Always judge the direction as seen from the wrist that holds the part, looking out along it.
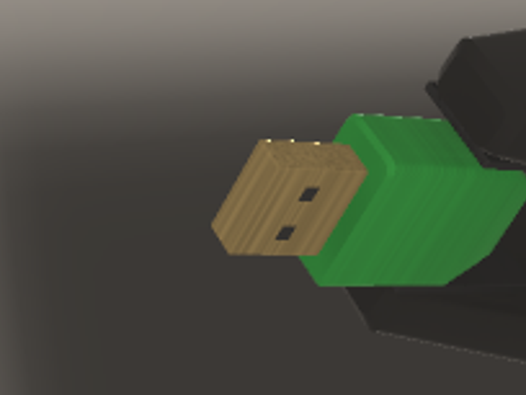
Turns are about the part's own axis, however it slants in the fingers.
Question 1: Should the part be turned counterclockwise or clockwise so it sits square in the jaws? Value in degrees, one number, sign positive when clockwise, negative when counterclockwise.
-2
